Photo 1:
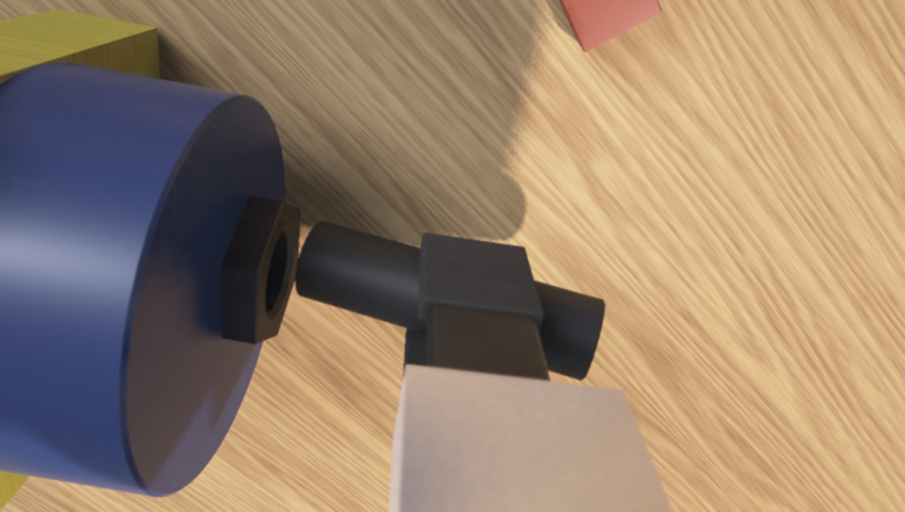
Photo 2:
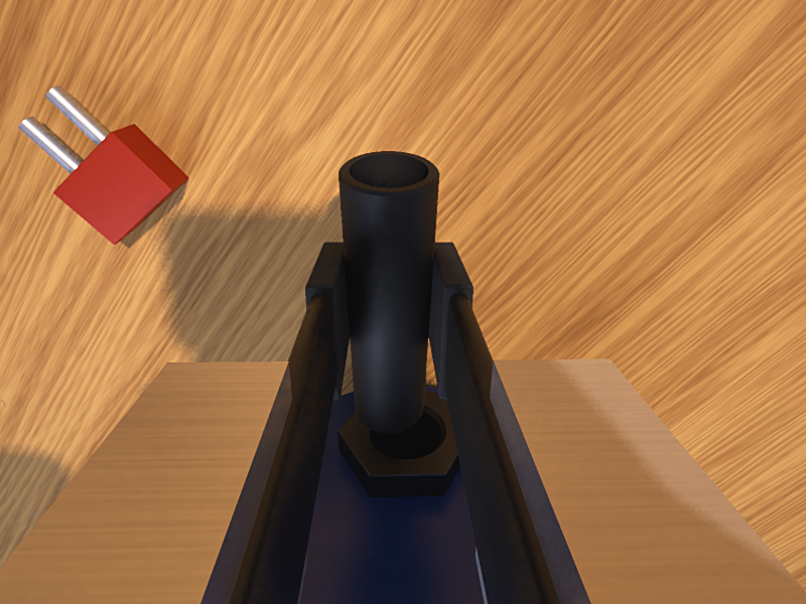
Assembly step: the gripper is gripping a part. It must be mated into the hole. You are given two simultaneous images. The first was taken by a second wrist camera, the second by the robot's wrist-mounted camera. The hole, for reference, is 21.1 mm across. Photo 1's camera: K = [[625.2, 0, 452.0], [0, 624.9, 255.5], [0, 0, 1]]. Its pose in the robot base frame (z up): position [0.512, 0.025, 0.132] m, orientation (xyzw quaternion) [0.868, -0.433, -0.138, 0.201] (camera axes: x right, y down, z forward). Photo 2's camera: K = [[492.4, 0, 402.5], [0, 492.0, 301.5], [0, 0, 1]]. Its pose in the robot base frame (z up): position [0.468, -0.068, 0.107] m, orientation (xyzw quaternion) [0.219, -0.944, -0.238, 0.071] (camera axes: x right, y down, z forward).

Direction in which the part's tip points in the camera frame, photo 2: [-0.02, 0.77, 0.63]
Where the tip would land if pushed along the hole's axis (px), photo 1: (283, 253)
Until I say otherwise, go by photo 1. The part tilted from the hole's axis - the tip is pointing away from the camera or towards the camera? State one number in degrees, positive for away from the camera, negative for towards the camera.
9
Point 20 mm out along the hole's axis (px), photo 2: (406, 373)
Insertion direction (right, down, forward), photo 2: [-0.01, 0.88, 0.48]
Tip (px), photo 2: (389, 404)
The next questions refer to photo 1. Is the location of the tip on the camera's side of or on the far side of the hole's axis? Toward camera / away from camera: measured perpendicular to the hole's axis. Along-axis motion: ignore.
Camera's side
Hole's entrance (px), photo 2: (405, 428)
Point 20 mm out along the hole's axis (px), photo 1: (358, 286)
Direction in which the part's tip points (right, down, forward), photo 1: [-0.95, -0.27, 0.14]
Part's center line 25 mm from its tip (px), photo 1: (407, 286)
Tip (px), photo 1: (313, 258)
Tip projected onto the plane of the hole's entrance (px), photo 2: (389, 424)
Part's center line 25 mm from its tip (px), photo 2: (389, 341)
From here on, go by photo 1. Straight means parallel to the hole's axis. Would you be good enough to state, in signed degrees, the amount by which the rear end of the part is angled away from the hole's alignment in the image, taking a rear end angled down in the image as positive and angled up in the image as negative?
+6°
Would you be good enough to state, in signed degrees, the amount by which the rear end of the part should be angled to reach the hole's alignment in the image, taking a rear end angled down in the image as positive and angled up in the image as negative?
-6°
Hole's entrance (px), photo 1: (280, 272)
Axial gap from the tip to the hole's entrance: 7.6 mm
